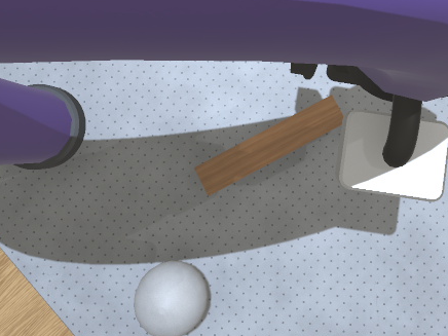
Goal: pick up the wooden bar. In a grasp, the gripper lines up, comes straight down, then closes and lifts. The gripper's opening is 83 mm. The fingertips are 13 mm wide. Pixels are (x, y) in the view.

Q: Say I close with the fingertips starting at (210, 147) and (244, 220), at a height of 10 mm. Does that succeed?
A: Yes
